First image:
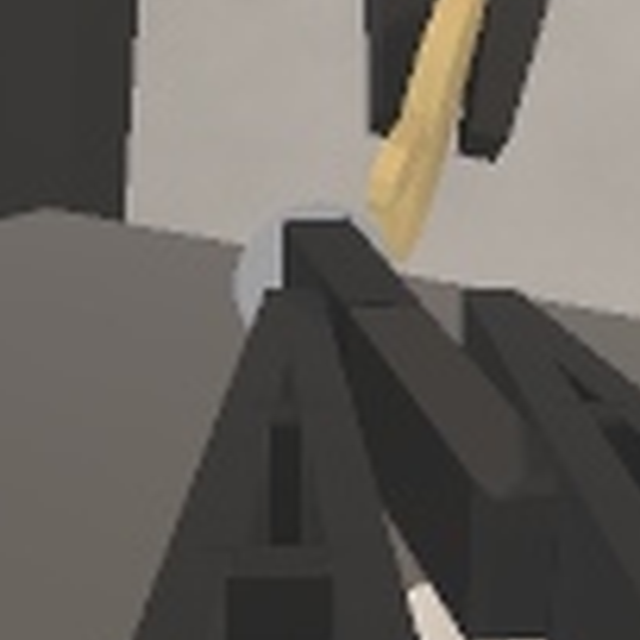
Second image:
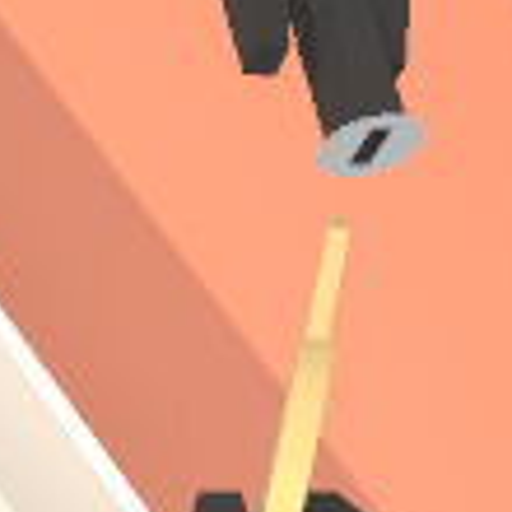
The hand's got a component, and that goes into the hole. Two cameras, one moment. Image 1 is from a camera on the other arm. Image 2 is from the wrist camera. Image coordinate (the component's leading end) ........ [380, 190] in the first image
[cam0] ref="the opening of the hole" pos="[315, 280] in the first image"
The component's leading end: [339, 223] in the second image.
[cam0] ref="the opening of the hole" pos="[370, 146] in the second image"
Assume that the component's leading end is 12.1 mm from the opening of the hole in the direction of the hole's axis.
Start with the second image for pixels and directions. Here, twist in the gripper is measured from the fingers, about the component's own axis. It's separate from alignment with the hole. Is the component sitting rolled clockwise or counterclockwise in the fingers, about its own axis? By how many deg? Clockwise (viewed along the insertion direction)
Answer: 1° clockwise
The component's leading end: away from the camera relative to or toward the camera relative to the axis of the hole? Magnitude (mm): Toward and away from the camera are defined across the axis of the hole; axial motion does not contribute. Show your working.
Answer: The second image: tip at [339, 223], hole at [370, 146]
The first image: tip at [380, 190], hole at [315, 280]
Let g be the gap along the axis, d the offset away from the second image's camera, and s the offset to the right in the second image
s ≈ -5.7 mm
In the second image it looks 6.9 mm out along the axis: 0.87 g + 0.5 d + 0.01 s = 6.9
In the first image it looks 8.9 mm across the axis (right is positive): -0.91 d - 0.42 s = 8.9
Solving: g = 12.1 mm, d = -7.1 mm
Answer: 7.1 mm toward
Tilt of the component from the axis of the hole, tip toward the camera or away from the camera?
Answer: Away
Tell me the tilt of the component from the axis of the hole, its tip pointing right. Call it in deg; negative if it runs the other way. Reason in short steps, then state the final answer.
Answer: Tip at [339, 223]
30 mm back along its center line: [287, 469]
If it were straight, that would be at [414, 478]
The difference has a component of 116.9 px left
At about 10.11 px/mm, that's 116.9 / 10.11 = 11.6 mm
Its rear end leans asin(11.6 / 30) = 23° that way, so its tip points right
Answer: 23
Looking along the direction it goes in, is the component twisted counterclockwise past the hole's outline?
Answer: Yes.
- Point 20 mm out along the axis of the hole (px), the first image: [262, 206]
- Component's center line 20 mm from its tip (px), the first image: [413, 142]
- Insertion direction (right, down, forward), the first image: [0.17, 0.20, -0.96]
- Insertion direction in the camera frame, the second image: [-0.18, -0.88, 0.43]
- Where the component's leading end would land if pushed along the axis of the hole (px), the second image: [312, 131]
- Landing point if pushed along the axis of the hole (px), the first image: [421, 234]
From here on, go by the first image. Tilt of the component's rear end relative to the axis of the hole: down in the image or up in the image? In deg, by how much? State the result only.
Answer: 3° down
